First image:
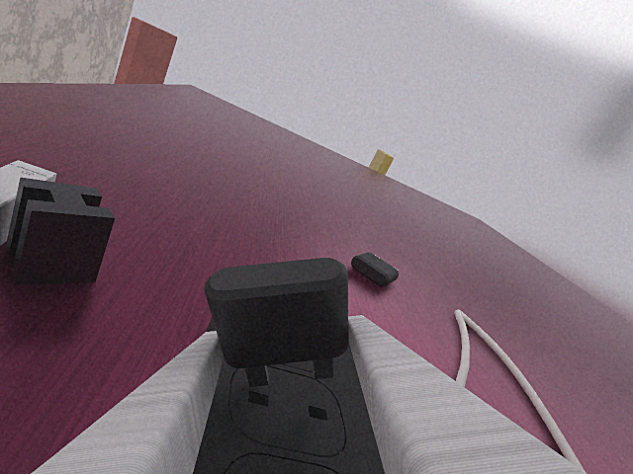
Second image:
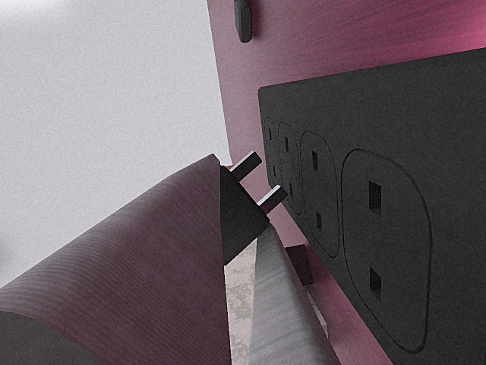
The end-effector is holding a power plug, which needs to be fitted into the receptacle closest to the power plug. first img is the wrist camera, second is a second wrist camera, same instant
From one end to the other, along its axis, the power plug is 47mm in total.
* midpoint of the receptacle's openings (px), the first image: (289, 405)
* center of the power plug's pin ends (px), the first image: (291, 378)
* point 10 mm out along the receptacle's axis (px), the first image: (301, 384)
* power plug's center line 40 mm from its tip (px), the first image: (278, 291)
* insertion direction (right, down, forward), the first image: [-0.42, 0.86, 0.30]
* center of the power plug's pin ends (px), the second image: (270, 173)
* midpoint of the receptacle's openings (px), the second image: (289, 167)
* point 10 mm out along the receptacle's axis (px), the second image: (268, 171)
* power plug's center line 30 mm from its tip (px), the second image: (223, 214)
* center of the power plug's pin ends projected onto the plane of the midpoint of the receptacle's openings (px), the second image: (287, 170)
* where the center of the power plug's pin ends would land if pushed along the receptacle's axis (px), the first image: (282, 395)

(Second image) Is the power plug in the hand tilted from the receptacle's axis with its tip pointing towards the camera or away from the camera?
away

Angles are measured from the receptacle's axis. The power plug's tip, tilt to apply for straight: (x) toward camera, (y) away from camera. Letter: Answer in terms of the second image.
x

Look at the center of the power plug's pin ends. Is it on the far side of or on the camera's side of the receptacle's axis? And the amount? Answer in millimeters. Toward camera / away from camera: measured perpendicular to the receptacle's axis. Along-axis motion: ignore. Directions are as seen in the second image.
far side, 4.5 mm

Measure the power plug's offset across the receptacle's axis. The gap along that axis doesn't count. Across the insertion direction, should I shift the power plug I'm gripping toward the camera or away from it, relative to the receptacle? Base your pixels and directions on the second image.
I should shift it toward the camera.

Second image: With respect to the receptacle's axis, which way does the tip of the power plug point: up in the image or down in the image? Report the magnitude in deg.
up, 32°

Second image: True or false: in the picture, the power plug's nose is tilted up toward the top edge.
True

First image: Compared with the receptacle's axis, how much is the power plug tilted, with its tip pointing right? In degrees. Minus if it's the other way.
21

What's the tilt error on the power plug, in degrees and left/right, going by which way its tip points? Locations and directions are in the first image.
21° right
